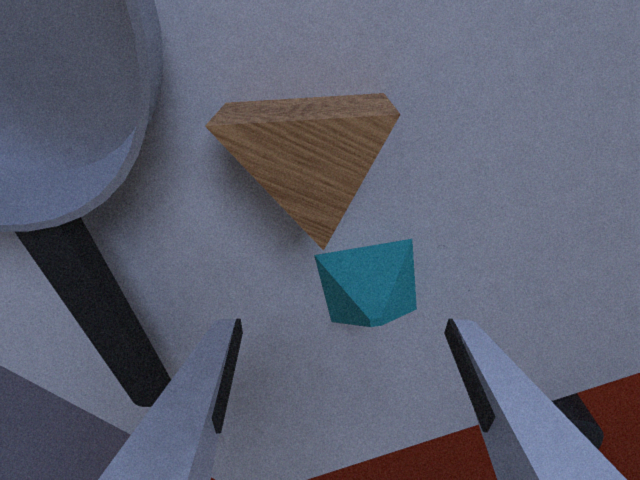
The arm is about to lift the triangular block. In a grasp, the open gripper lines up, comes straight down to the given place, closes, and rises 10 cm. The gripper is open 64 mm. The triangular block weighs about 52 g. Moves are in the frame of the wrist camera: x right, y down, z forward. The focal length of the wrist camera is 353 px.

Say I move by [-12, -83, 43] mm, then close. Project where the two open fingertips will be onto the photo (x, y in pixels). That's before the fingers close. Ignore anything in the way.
[237, 111] and [383, 112]

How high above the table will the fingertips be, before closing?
15 mm

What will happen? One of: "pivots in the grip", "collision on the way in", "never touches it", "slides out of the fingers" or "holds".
collision on the way in
